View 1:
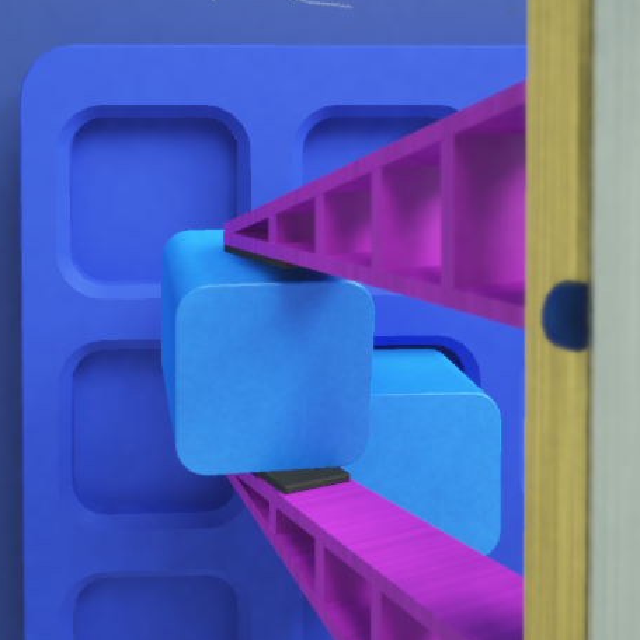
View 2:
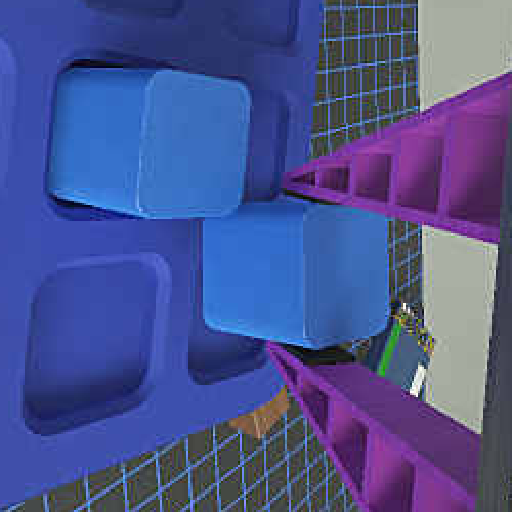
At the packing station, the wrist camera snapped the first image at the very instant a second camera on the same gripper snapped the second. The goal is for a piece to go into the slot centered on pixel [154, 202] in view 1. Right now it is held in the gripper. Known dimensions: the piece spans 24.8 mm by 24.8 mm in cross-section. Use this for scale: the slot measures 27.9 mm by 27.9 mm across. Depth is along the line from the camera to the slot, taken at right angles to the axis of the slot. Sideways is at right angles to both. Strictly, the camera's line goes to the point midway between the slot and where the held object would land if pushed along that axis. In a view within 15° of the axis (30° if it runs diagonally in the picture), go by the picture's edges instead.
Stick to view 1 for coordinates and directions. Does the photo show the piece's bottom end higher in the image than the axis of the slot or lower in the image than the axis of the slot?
Lower

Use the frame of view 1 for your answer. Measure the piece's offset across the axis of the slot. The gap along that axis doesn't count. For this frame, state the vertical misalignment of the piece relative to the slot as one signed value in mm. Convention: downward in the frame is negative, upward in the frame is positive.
-15 mm

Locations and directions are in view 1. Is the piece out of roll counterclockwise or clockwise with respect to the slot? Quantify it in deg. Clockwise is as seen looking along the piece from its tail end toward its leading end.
0°

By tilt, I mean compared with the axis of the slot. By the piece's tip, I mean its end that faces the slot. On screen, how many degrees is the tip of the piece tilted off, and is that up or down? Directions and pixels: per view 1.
8°, up

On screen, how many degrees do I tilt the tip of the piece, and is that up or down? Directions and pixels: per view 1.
8°, down

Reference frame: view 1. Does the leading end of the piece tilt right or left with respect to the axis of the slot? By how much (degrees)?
Left, 5°

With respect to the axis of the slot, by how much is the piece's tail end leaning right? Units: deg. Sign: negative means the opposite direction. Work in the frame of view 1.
5
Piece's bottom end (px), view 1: (243, 307)
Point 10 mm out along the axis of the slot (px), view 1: (151, 207)
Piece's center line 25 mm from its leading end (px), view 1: (273, 373)
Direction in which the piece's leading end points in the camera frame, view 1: [-0.15, -0.16, 0.98]
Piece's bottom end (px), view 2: (248, 261)
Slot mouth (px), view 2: (240, 309)
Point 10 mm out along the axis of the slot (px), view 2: (272, 319)
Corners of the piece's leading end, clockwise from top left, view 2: (202, 202), (289, 201), (290, 314), (201, 331)
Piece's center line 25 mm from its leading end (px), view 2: (341, 270)
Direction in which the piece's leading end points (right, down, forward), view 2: [-0.72, 0.08, 0.69]
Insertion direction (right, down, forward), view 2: [-0.77, -0.06, 0.63]
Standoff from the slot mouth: 1.3 cm
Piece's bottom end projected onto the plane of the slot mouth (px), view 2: (204, 250)
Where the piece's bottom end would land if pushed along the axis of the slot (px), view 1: (238, 292)
